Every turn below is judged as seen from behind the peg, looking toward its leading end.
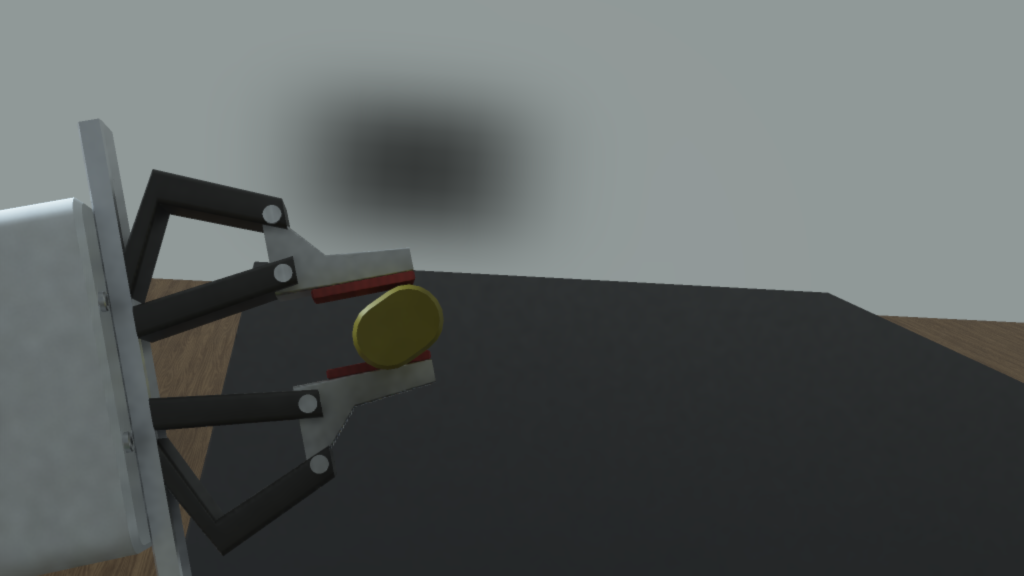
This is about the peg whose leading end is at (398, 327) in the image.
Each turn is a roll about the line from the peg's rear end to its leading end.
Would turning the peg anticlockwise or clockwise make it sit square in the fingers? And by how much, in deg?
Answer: anticlockwise, 24°
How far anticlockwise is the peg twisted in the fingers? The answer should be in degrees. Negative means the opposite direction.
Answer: -24
